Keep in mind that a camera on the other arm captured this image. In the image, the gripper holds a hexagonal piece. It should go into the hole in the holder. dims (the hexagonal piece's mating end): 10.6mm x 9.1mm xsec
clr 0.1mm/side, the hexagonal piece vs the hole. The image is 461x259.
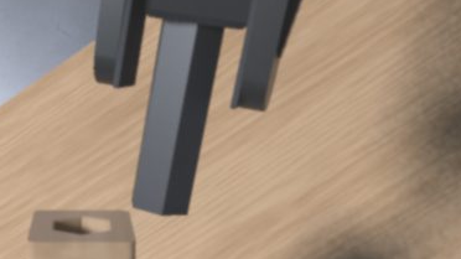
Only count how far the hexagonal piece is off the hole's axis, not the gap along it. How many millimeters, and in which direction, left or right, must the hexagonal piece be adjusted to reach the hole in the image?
13.1 mm, left
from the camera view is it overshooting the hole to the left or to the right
to the right
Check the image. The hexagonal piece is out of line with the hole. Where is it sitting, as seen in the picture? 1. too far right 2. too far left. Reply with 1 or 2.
1
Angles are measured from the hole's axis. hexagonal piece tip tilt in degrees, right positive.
-7.8
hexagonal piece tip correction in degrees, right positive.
7.8
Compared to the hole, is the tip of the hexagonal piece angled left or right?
Left.
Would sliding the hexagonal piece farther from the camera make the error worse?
No
